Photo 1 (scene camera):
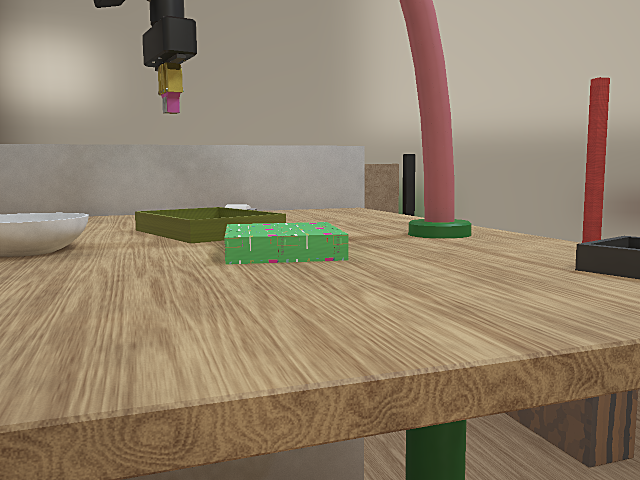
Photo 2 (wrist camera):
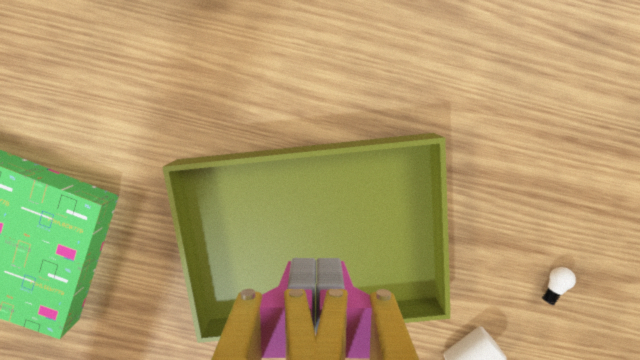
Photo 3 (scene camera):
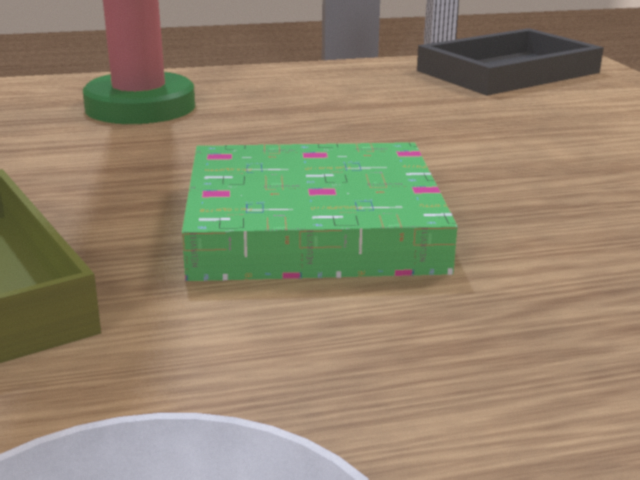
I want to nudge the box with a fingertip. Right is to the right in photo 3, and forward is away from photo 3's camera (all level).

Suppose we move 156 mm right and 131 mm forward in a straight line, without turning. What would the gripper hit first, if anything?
Nothing
